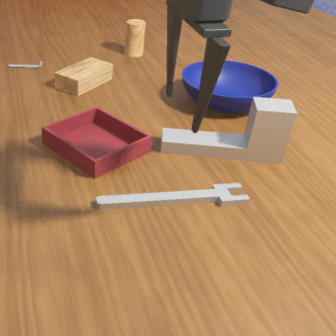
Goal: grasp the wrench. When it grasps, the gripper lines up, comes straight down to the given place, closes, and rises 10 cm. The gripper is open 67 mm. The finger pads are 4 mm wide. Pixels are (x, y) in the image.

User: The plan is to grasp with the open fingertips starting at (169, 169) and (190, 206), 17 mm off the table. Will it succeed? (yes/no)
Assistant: no
